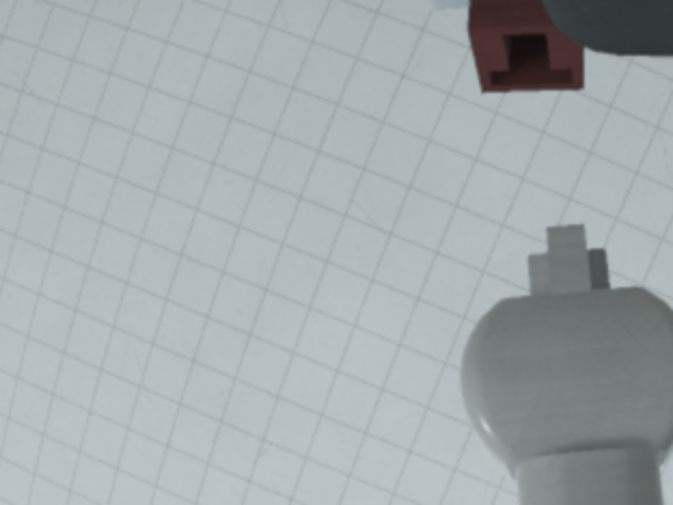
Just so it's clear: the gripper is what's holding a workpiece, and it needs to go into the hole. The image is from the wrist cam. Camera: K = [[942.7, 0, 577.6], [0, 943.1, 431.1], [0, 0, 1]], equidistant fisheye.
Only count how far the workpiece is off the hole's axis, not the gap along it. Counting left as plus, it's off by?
-6.4 mm

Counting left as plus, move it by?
6.4 mm

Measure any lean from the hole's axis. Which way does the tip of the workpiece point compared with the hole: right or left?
Left

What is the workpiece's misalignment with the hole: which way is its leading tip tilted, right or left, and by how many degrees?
Left, 5 degrees

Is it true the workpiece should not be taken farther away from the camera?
Yes
